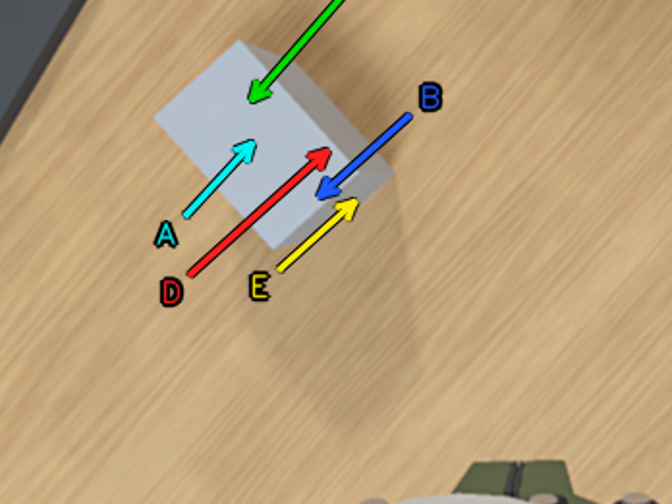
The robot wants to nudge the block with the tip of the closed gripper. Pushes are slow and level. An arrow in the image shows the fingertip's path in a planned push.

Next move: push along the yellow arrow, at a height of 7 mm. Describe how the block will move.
It slides, and turns counterclockwise by about 35° (seen from above).
